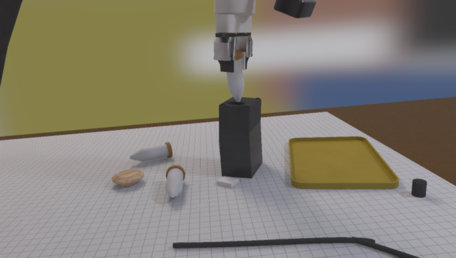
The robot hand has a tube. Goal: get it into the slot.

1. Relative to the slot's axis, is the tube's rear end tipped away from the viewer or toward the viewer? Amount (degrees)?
13 degrees toward

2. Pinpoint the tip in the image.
(238, 101)

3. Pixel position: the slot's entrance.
(236, 102)

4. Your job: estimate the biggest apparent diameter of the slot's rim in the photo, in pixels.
16

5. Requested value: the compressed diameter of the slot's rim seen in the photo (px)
3

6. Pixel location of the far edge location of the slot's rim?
(236, 101)

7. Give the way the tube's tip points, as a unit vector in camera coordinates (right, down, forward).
[0.14, 0.86, 0.49]

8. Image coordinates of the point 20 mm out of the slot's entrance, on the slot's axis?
(236, 91)

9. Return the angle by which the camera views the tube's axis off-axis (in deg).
65

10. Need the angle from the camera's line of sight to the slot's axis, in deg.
78

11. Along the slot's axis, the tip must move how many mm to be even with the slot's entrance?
3.7 mm

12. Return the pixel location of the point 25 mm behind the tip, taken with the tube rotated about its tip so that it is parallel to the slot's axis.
(238, 87)

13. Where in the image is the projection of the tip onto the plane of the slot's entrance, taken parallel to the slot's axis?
(238, 103)
